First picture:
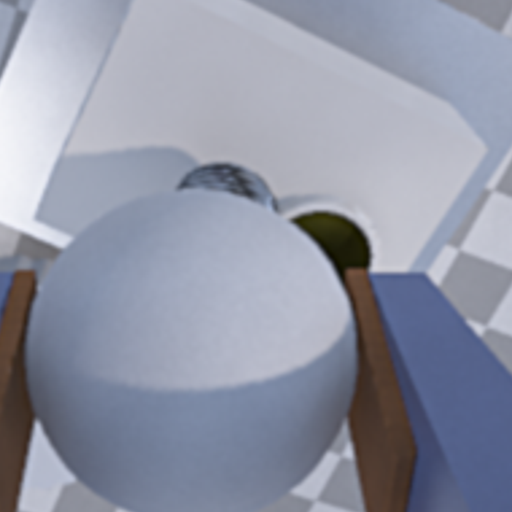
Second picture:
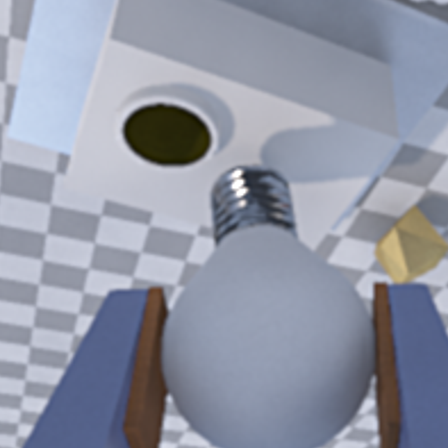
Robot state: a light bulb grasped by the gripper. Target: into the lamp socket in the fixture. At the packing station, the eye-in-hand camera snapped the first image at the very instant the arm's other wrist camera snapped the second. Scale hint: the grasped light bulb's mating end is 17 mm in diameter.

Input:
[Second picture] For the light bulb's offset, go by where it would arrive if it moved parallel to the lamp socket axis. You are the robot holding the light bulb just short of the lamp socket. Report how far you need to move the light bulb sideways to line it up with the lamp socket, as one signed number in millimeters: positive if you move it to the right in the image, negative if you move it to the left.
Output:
-17.6 mm

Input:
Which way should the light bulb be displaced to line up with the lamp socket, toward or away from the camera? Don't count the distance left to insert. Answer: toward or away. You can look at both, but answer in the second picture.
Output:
toward

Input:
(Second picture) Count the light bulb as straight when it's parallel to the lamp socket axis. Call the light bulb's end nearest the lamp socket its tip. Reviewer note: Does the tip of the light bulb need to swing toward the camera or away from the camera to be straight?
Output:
The tip needs to swing 2° toward the camera.

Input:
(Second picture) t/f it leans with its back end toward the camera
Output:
true

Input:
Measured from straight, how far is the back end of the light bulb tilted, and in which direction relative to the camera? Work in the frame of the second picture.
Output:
2°, toward the camera

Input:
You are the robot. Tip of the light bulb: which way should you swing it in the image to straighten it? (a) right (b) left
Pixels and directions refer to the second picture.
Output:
a

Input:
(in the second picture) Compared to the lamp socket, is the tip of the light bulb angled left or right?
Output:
Left.
